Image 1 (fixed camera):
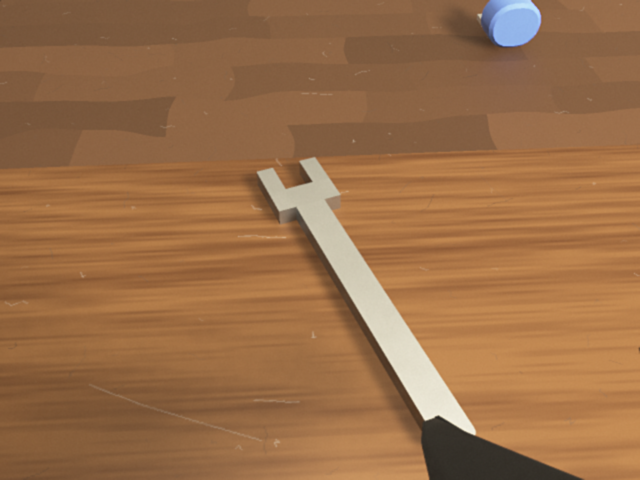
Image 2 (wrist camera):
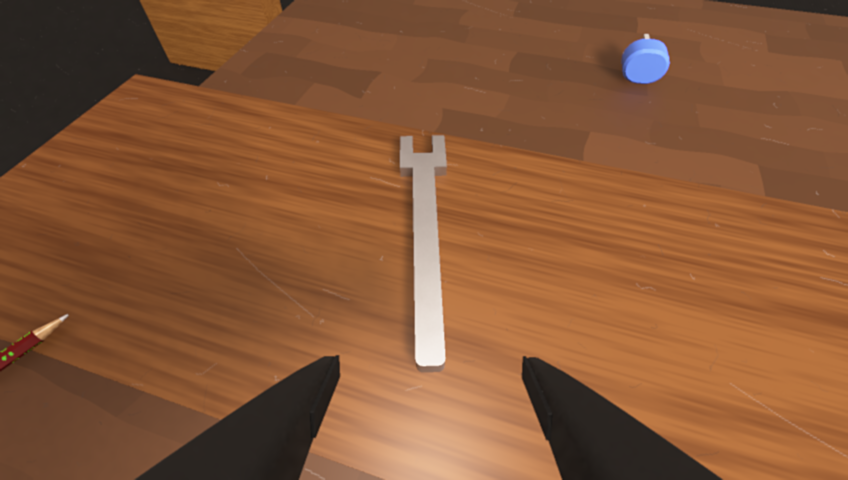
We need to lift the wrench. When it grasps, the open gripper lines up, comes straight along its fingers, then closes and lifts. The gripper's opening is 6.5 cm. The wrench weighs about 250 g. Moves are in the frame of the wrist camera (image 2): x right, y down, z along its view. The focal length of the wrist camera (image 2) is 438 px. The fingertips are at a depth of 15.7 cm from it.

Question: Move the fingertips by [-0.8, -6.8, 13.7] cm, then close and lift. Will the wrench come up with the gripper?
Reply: No

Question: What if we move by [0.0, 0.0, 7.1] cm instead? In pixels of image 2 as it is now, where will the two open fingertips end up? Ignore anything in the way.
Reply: [366, 326] and [491, 327]

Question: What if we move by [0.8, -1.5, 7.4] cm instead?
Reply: [382, 297] and [506, 297]

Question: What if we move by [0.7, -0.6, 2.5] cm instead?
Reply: [368, 335] and [525, 336]

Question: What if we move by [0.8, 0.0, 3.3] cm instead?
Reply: [373, 343] and [523, 344]
